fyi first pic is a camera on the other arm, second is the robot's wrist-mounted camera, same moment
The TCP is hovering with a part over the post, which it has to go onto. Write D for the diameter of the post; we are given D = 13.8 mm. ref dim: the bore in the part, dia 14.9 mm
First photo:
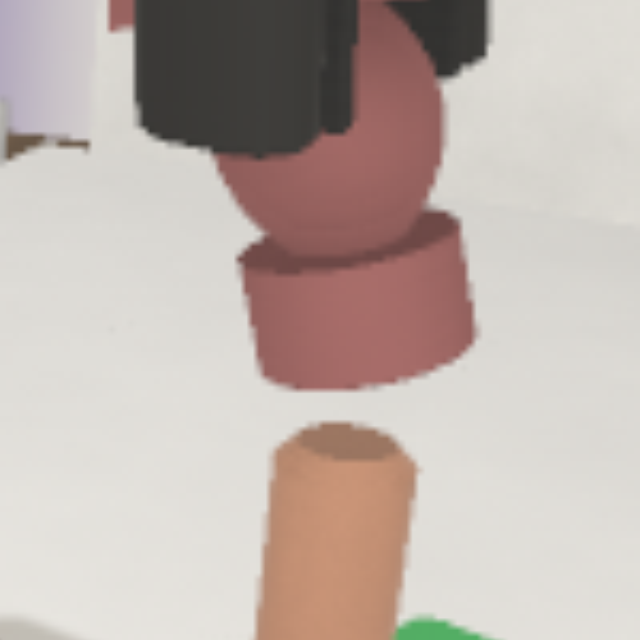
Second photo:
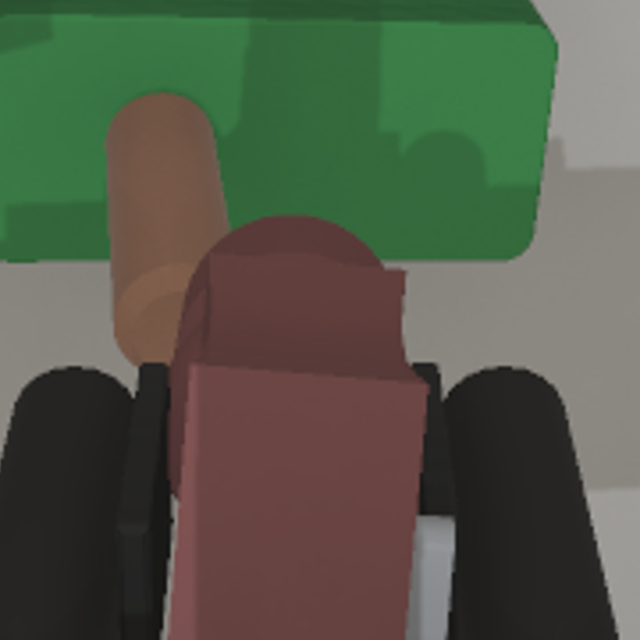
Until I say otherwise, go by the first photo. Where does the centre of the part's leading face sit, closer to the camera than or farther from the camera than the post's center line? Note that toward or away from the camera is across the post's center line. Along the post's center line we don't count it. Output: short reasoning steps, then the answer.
The first photo: leading end at [368, 352], post at [347, 441]
The second photo: leading end at [290, 319], post at [179, 332]
Let g be the gap along the axis, d the offset away from the first photo's camera, and s the offset to the right in the first photo
s ≈ 1.0 mm
In the first photo it looks 9.0 mm out along the axis: 0.93 g + 0.36 d = 9.0
In the second photo it looks 11.2 mm across the axis (right is positive): 0.93 d + 0.37 s = 11.2
Solving: g = 5.2 mm, d = 11.6 mm
Final answer: farther
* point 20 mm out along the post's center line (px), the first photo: [370, 234]
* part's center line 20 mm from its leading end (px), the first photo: [333, 156]
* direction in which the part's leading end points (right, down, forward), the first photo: [0.21, 0.93, 0.30]
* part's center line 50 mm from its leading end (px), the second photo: [287, 581]
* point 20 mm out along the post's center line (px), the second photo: [193, 461]
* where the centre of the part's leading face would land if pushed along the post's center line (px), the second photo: [284, 290]
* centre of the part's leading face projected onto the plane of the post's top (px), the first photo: [362, 401]
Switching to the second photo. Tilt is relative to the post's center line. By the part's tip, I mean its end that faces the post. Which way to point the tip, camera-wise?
Toward the camera.
